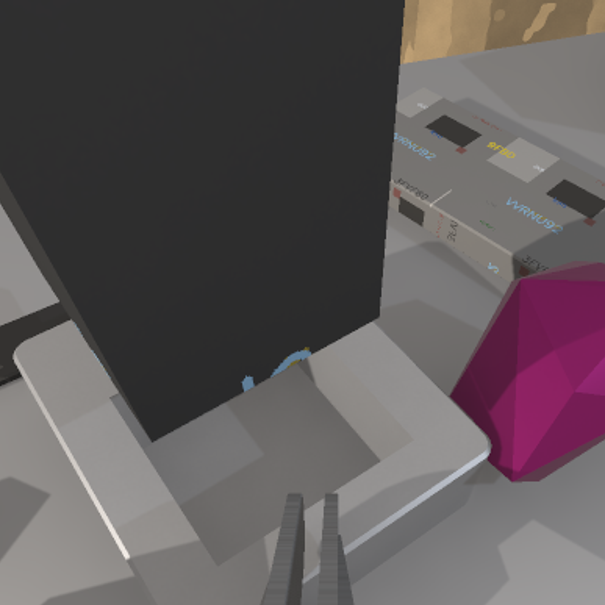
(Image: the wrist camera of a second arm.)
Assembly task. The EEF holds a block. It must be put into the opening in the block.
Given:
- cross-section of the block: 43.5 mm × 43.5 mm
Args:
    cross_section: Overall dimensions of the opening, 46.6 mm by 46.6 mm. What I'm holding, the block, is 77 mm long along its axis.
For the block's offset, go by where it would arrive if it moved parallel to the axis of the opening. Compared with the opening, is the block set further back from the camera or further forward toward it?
Further back
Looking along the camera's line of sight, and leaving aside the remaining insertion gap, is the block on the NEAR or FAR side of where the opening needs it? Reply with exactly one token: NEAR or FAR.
FAR
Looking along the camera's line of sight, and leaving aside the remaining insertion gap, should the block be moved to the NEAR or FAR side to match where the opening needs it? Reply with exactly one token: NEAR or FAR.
NEAR
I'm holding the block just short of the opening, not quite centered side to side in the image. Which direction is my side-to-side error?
Leftward.
